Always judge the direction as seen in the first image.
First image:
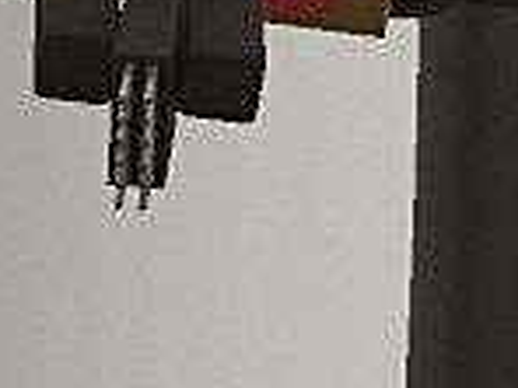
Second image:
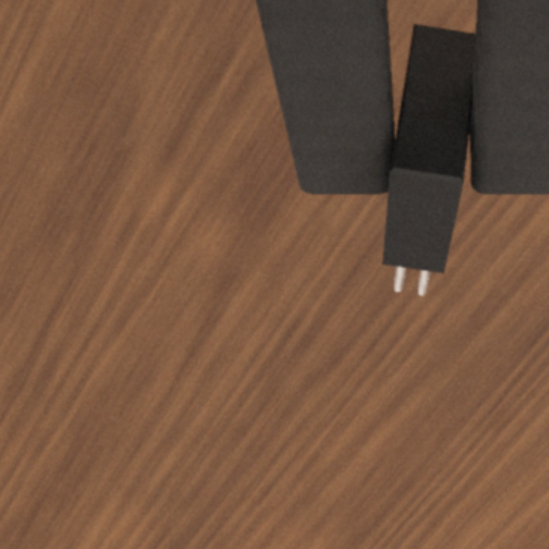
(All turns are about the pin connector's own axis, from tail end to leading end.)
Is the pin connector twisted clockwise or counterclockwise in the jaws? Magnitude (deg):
Counterclockwise, 6 deg
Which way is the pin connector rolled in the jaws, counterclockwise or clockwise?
Counterclockwise
